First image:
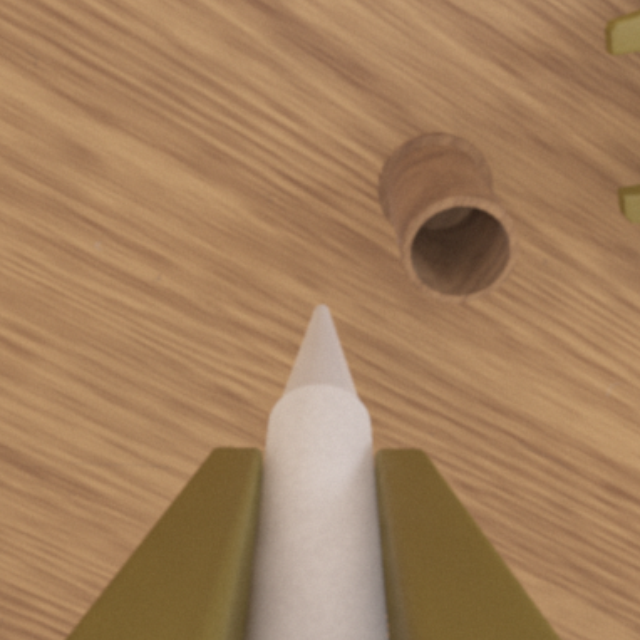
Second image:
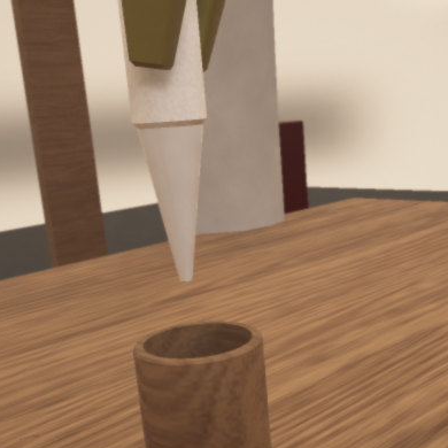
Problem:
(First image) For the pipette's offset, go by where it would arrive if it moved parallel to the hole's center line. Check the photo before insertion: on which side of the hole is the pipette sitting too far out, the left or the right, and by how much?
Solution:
The left, 25 mm
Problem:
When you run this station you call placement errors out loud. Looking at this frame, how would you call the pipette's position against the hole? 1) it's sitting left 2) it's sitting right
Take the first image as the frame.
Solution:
1
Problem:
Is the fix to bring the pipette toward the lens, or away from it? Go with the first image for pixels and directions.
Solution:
Toward the lens, 5 mm.
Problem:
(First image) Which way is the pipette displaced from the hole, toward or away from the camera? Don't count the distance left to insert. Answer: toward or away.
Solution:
away
